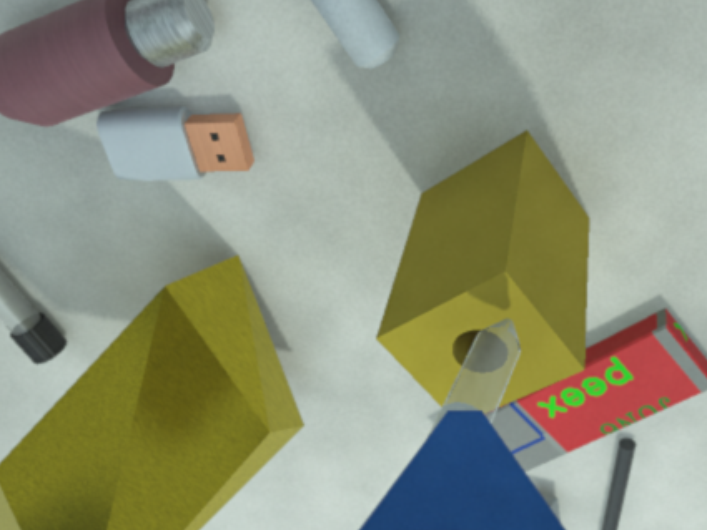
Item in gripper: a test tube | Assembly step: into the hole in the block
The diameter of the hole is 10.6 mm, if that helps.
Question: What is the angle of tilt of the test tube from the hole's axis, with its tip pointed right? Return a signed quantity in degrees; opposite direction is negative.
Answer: 10
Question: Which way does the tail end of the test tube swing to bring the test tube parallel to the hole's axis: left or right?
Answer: Right
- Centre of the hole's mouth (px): (480, 351)
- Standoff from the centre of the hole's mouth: 2.7 mm
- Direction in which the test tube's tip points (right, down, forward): [0.27, -0.59, 0.76]
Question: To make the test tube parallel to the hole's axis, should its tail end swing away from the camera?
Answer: Yes
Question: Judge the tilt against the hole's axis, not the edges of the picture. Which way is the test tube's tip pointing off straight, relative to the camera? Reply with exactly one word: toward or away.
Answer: away
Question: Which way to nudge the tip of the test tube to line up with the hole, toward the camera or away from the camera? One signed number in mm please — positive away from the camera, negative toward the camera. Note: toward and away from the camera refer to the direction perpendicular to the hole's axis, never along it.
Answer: 10.0
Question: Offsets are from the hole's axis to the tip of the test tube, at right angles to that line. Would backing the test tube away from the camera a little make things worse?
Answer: No
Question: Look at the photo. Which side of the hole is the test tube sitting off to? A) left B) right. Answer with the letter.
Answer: B
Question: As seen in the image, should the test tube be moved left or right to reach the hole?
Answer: Left
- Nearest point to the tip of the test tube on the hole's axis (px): (478, 361)
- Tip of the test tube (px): (508, 323)
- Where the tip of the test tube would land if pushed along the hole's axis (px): (509, 313)
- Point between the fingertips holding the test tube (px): (464, 455)
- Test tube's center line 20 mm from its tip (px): (477, 392)
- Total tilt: 10°
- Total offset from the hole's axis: 10.9 mm
